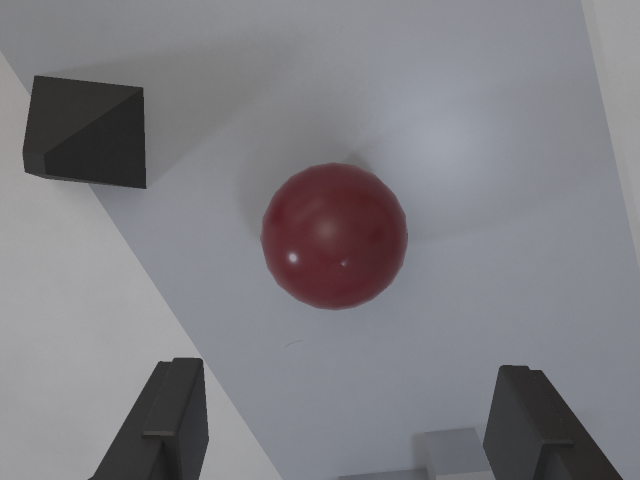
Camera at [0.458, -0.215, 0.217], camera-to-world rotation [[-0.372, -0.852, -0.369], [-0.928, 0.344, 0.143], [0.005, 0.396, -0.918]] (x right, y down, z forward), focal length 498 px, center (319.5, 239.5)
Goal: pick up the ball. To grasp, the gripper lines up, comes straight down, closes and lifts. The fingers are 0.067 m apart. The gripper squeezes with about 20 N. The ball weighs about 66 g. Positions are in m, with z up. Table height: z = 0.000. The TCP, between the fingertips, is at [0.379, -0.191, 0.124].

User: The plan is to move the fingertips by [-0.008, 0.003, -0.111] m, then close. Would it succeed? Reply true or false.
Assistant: true

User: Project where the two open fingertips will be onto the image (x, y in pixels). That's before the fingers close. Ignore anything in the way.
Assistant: [259, 244] and [409, 248]

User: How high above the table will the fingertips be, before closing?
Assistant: 0.014 m

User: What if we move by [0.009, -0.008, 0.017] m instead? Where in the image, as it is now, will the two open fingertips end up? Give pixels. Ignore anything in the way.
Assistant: [205, 416] and [544, 423]

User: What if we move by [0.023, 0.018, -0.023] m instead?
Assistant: [123, 298] and [376, 304]

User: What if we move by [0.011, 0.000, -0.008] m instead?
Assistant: [193, 343] and [467, 350]

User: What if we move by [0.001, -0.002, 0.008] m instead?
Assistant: [206, 419] and [509, 425]
